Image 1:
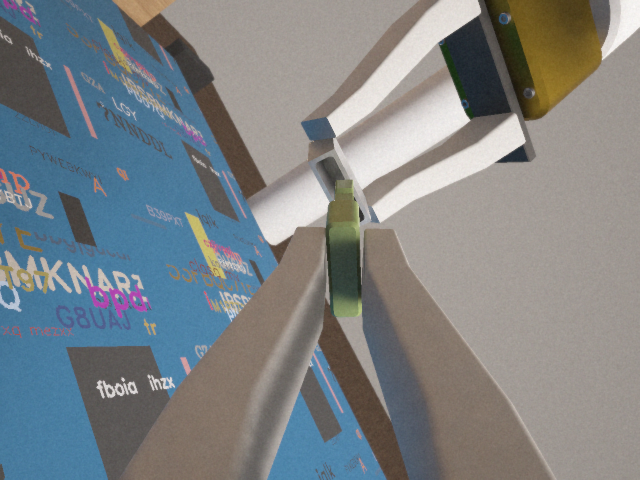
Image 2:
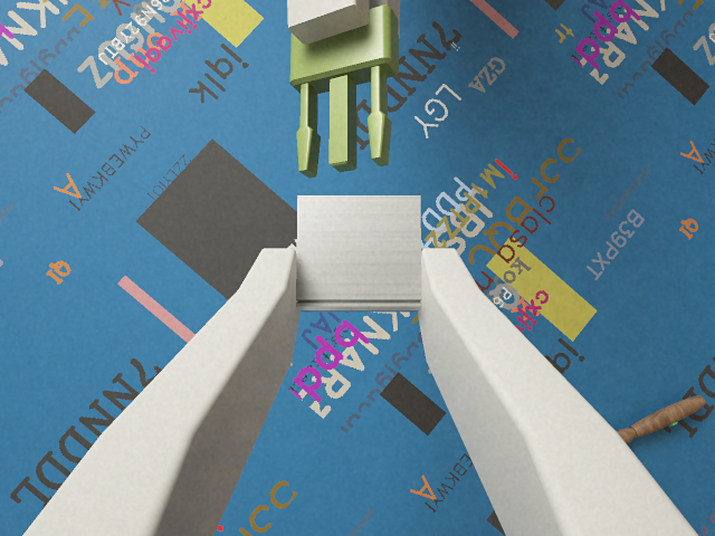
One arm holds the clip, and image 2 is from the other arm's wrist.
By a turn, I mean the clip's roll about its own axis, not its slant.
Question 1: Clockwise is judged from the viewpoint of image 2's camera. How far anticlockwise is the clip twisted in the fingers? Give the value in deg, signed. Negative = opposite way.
-4
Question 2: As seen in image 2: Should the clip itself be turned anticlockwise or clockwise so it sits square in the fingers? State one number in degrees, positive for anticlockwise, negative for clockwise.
4
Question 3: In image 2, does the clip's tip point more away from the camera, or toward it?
Toward
